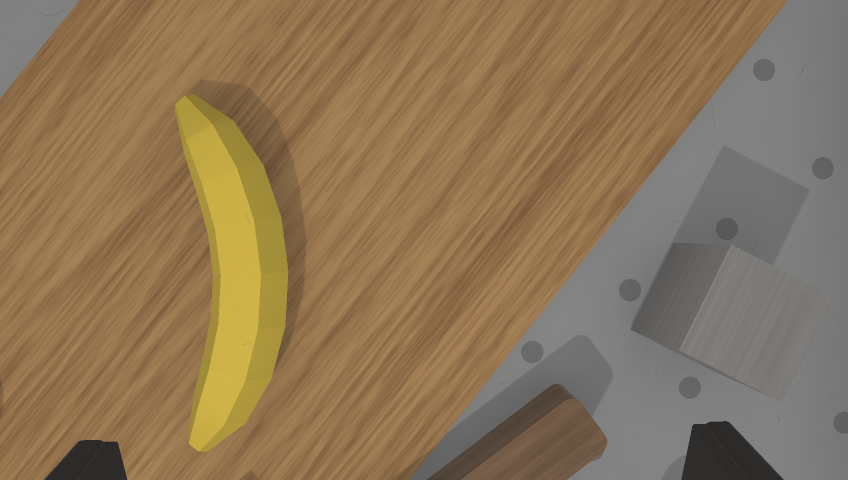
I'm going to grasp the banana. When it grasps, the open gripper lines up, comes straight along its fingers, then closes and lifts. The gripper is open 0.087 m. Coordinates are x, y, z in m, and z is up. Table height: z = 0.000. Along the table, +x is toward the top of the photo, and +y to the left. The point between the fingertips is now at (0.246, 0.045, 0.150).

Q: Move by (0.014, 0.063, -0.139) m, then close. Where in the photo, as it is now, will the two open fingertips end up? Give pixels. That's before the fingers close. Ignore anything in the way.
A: (144, 296) and (359, 291)

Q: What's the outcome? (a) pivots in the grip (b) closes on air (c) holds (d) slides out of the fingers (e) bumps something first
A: c

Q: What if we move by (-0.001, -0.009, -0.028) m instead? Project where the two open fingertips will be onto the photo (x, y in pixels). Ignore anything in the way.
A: (241, 428) and (656, 416)
